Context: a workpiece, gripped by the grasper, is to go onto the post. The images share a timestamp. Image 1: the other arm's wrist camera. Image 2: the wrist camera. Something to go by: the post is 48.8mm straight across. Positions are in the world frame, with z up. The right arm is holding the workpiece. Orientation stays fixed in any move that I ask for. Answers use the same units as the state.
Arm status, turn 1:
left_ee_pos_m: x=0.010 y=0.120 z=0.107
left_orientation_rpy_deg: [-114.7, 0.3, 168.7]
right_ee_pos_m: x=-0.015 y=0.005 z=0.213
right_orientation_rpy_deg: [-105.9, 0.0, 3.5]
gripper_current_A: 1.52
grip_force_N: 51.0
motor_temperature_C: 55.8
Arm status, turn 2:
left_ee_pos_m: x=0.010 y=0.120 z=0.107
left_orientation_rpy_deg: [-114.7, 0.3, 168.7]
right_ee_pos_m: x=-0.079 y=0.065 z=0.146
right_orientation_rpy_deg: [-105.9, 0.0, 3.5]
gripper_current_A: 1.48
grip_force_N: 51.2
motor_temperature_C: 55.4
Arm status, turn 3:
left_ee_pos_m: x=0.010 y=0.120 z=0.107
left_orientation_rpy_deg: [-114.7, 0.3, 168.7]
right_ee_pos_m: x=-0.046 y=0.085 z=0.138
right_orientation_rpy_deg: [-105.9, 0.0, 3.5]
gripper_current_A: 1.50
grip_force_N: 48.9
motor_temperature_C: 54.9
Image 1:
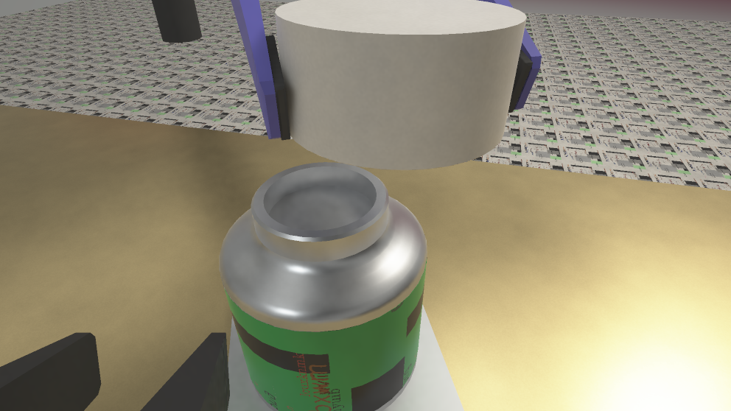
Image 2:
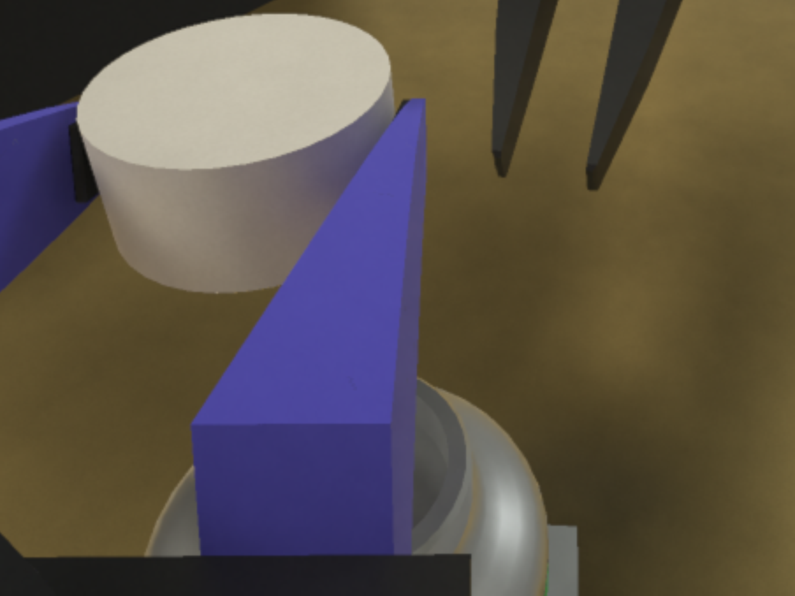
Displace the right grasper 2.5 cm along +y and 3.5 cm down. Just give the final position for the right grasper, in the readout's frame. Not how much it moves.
x=-0.046 y=0.110 z=0.103

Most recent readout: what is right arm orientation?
[-105.9, 0.0, 3.5]

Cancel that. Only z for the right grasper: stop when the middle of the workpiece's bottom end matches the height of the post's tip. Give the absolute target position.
x=-0.046 y=0.085 z=0.098
